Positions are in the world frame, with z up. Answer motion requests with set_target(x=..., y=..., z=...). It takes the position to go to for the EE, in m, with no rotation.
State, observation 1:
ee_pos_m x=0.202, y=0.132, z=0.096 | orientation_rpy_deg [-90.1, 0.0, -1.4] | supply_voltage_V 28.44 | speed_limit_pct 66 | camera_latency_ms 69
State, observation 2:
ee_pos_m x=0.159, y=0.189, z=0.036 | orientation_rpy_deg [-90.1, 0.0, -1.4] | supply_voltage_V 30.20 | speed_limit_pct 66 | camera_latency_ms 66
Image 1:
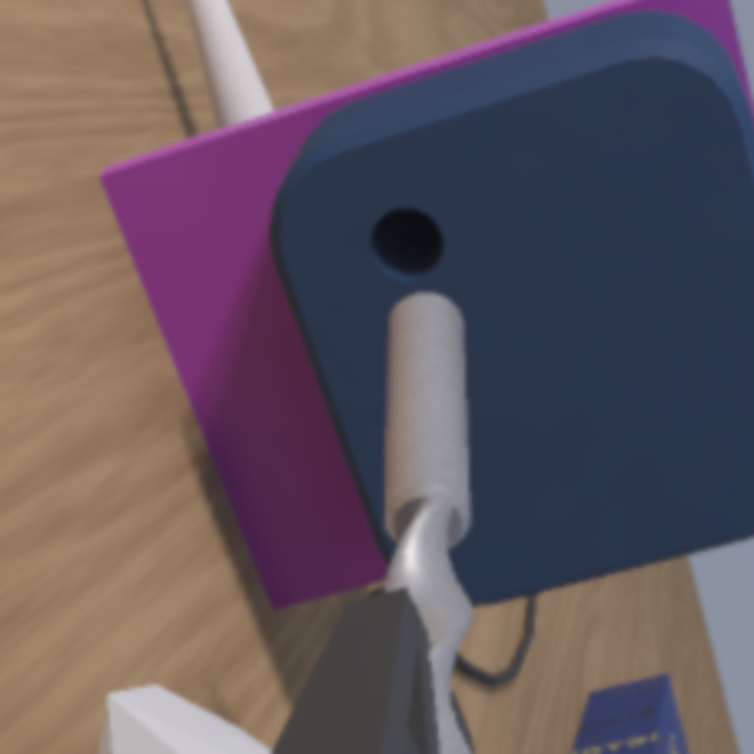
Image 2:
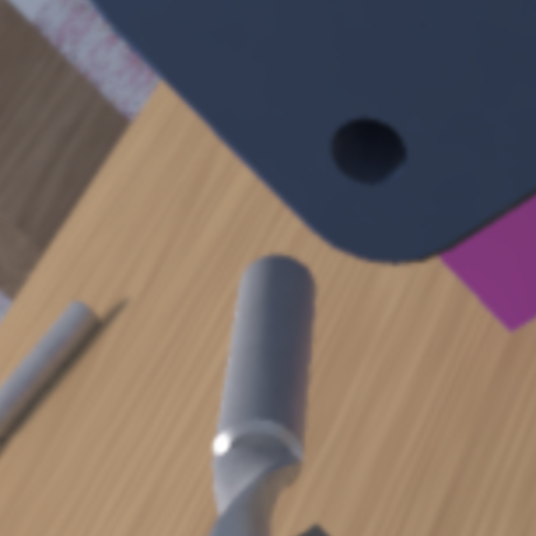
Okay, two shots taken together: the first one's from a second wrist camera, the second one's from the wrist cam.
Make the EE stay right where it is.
set_target(x=0.159, y=0.189, z=0.036)
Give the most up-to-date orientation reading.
[-90.1, 0.0, -1.4]
